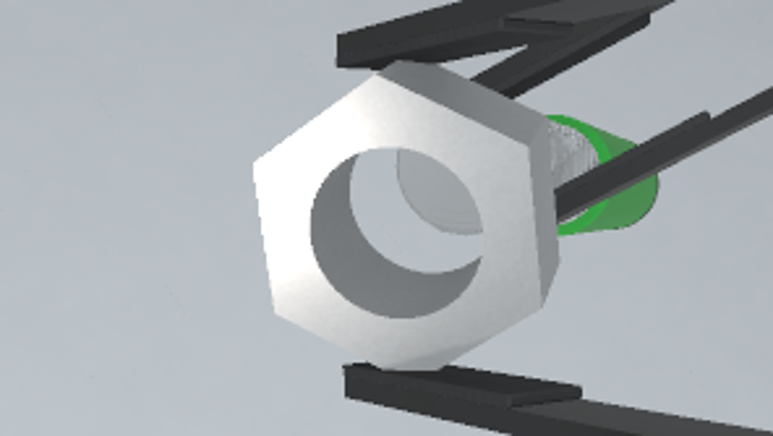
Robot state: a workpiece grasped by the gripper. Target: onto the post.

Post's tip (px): (461, 163)
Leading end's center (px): (426, 196)
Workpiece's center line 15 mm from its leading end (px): (403, 223)
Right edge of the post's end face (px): (526, 163)
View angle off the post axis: 15 degrees

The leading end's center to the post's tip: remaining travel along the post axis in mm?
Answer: Can't tell exactly when looking along the axis: roughly 1 to 21 mm. A side view would settle it.
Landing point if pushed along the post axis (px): (456, 197)
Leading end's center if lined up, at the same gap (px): (431, 160)

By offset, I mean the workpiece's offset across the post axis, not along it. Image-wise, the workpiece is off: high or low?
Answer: Low

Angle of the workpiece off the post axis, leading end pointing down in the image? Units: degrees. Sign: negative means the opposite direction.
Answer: -15

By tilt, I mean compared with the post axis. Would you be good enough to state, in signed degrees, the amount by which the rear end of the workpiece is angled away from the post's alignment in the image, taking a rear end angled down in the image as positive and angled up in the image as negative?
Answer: +15°

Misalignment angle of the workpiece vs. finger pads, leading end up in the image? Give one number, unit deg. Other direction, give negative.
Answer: +15

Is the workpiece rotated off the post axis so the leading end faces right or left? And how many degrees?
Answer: 3 degrees left

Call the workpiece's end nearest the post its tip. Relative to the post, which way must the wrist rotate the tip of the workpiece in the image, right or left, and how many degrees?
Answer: Right, 3 degrees
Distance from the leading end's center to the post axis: 5.6 mm
